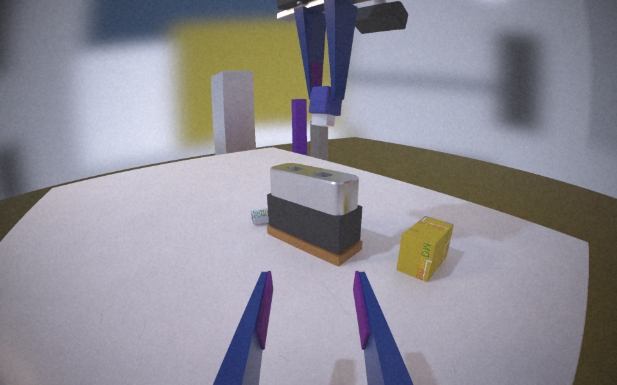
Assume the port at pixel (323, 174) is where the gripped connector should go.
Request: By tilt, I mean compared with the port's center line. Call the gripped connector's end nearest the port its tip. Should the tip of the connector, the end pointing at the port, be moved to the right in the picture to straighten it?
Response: Yes
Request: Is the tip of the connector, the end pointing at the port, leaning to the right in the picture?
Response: No
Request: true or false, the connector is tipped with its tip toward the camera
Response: true
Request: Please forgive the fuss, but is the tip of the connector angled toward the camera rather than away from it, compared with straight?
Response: Yes
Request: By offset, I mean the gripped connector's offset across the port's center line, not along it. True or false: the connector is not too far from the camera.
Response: True
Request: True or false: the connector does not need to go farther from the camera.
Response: False
